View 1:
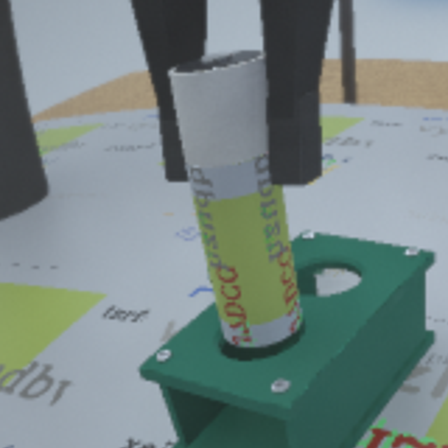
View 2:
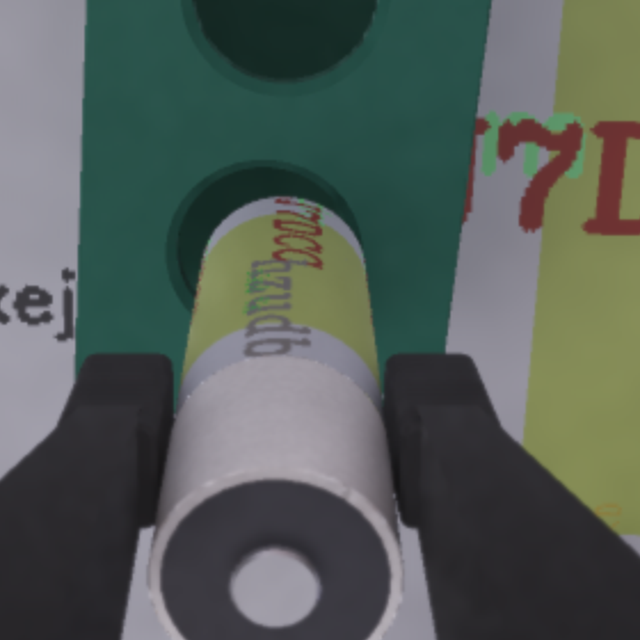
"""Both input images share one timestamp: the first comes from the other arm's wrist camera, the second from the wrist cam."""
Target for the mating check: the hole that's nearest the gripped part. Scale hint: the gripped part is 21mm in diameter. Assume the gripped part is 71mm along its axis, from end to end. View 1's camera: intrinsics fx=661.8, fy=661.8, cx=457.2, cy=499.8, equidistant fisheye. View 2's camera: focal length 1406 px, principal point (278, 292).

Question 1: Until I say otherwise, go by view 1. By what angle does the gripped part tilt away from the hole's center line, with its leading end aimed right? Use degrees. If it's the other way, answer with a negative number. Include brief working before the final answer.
Leading end at (262, 324)
50 mm back along its center line: (229, 144)
If it were straight, that would be at (232, 143)
The difference has a component of 2.6 px left
At about 4.48 px/mm, that's 2.6 / 4.48 = 0.6 mm
Its back end leans asin(0.6 / 50) = 1° that way, so its leading end points right
So: 1
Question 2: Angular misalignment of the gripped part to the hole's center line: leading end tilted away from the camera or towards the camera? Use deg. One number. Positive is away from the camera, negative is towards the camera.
1
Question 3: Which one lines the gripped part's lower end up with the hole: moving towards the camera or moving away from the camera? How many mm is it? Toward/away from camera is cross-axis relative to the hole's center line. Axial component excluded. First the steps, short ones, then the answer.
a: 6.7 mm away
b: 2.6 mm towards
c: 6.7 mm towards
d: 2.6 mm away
View 1: leading end at (262, 324), hole at (259, 332)
View 2: leading end at (283, 274), hole at (264, 255)
Let g be the gap along the axis, d the offset away from view 1's camera, and s the offset to the right in view 1
s ≈ 1.3 mm
In view 1 it looks 1.8 mm out along the axis: 0.85 g + 0.53 d = 1.8
In view 2 it looks 2.3 mm out along the axis: 0.33 g - 0.72 d - 0.61 s = 2.3
Solving: g = 3.7 mm, d = -2.6 mm
So: d
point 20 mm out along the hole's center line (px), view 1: (246, 267)
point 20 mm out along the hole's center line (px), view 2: (260, 311)
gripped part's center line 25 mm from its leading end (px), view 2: (281, 354)
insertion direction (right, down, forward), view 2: [0.01, -0.35, 0.94]
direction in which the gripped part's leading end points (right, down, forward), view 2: [0.01, -0.37, 0.93]
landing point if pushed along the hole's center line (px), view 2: (283, 264)
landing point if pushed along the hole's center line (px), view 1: (264, 336)
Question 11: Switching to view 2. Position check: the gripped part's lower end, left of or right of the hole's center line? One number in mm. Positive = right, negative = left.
2.6
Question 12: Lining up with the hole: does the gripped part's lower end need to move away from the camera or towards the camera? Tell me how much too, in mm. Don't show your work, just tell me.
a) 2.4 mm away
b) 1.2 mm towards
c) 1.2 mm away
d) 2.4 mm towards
b
